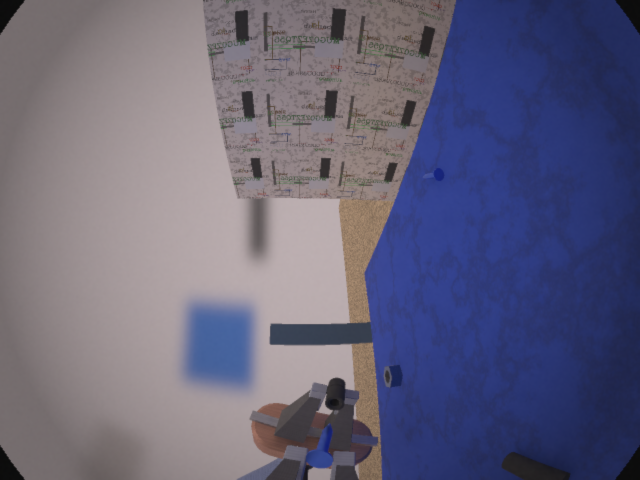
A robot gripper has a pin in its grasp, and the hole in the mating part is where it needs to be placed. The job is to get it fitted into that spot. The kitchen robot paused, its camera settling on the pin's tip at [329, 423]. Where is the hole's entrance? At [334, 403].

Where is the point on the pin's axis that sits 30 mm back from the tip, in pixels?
[320, 454]
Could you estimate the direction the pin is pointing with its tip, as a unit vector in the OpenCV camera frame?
[0.18, 0.17, 0.97]
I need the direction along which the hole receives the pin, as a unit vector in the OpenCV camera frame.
[0.13, 0.00, 0.99]
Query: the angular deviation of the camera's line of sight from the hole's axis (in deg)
40°
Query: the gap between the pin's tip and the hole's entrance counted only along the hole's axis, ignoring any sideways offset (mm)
11.2 mm
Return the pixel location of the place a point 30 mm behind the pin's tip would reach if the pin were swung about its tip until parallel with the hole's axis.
[324, 460]
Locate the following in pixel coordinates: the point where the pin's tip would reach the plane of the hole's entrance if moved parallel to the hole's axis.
[331, 412]
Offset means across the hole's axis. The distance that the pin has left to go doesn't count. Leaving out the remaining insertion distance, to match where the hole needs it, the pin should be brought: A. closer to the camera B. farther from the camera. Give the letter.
A
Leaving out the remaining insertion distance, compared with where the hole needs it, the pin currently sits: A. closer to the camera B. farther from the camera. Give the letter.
B
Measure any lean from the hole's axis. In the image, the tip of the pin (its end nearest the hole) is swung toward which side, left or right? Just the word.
right
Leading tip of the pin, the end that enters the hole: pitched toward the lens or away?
Away
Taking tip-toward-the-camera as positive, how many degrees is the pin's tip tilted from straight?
-10 degrees
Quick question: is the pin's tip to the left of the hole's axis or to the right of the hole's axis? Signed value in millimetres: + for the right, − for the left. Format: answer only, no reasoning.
-1.1
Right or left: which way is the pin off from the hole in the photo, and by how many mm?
Left, 1.1 mm
